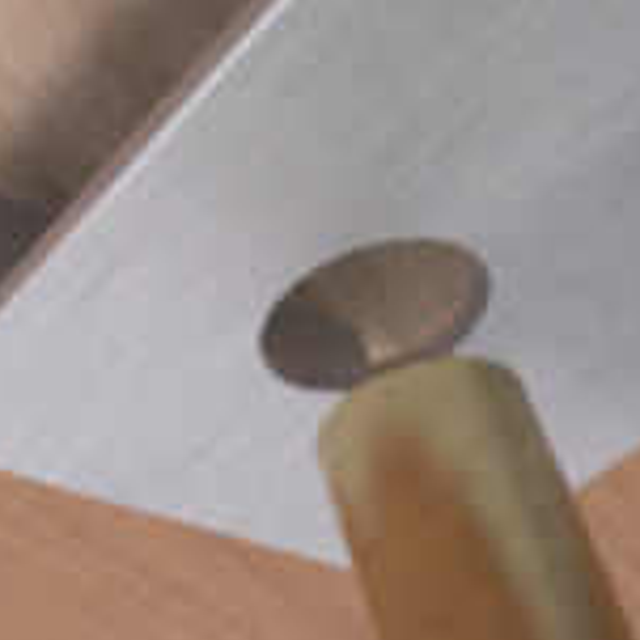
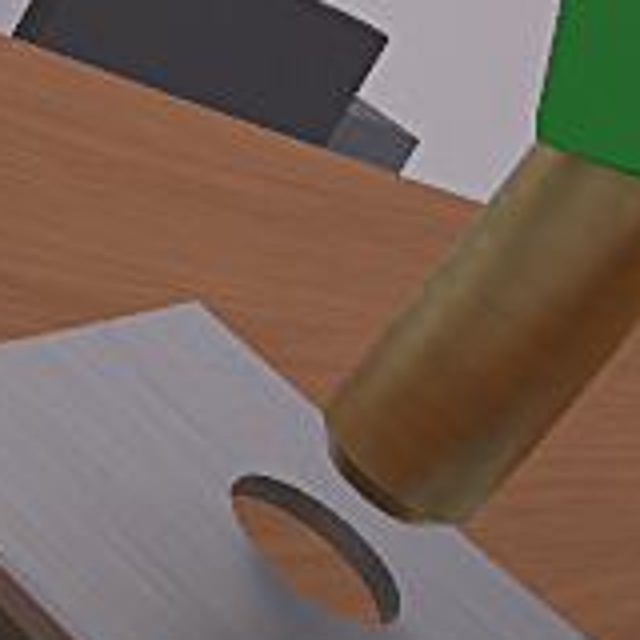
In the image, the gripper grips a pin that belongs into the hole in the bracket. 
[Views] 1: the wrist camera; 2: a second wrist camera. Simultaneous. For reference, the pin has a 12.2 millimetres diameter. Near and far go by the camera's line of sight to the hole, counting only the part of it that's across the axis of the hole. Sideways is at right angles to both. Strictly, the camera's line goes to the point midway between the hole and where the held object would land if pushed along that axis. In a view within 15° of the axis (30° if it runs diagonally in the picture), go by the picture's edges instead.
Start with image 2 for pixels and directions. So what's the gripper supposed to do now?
It's lined up and straight, so guide it straight in.

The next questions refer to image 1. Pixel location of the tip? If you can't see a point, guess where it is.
(409, 400)

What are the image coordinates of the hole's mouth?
(373, 320)

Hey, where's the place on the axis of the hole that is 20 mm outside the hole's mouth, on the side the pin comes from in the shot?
(477, 591)

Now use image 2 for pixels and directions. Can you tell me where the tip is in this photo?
(379, 481)

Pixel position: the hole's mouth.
(317, 548)

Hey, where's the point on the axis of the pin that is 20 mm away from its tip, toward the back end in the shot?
(584, 237)

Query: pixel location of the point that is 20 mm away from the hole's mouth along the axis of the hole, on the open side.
(519, 317)

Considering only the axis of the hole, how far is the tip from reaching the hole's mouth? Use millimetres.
6.4 mm

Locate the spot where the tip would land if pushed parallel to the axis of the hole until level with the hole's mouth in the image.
(315, 550)

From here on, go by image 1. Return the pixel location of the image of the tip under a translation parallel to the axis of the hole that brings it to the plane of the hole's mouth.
(379, 321)
